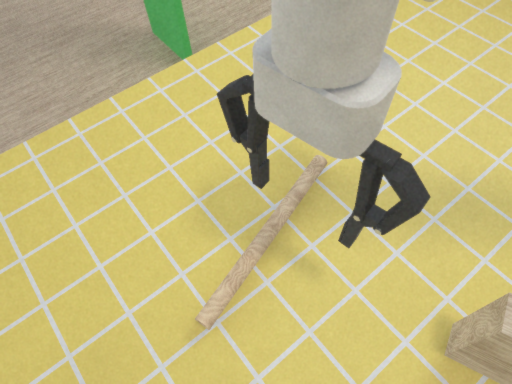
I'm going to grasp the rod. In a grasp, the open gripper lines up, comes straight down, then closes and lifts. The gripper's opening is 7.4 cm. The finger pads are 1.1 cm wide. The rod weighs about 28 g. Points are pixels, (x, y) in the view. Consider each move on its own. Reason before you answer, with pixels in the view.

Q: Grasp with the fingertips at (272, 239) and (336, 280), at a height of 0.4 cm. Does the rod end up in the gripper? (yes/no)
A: Way in: a finger hits the rod at (264, 234).
Answer: no

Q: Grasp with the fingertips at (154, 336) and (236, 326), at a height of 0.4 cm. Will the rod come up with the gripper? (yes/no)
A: Way in: clear.
The fingers overlap it by 1.2 cm from their tips.
They only catch its edge, so the first finger pushes it aside.
Answer: no

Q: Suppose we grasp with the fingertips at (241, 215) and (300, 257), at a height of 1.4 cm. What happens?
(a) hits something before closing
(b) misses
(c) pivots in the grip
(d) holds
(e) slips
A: Way in: clear.
The fingers overlap it by 0.2 cm from their tips.
They meet a corner or a slope.
That's too steep for friction to hold.
Answer: e

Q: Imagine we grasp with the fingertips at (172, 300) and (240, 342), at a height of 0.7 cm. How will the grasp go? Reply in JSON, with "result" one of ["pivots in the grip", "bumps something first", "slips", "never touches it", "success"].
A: Way in: clear.
The fingers overlap it by 0.9 cm from their tips.
Width at the pads: 1.6 cm
Once gripped, the pads press on it head-on.
Weight: about 28 g
Center of mass: (268, 232), 10.5 cm horizontally from the middle of where it's gripped
The pads can hold that.
Answer: {"result": "success"}

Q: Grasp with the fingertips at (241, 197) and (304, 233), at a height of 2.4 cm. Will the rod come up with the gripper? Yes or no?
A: Way in: clear.
Between the pads: nothing. They close 0.7 cm short of it.
Answer: No
